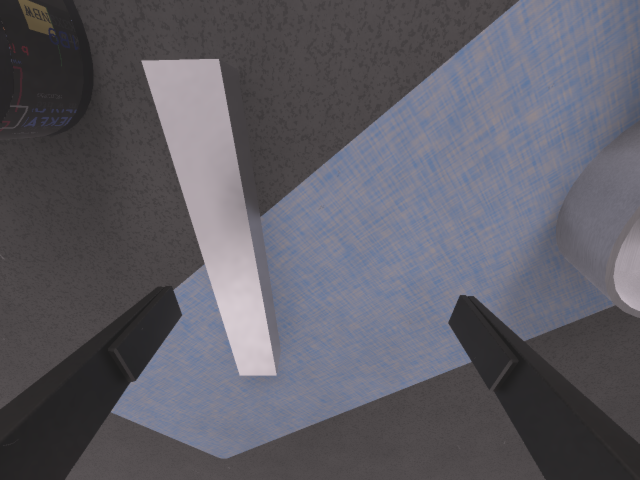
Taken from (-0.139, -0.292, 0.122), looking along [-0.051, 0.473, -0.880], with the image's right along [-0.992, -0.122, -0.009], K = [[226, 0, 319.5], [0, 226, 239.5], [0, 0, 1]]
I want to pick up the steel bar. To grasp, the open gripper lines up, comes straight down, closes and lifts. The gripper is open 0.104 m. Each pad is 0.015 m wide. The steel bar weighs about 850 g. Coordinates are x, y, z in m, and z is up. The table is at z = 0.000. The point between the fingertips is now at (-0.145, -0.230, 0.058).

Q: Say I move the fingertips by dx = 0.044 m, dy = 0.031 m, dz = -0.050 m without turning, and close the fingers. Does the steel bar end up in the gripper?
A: Yes.

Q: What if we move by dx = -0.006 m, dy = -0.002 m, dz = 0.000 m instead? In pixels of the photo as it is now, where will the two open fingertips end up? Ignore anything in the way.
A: (194, 297) and (471, 306)

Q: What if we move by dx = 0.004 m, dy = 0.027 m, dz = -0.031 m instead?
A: (210, 296) and (398, 302)
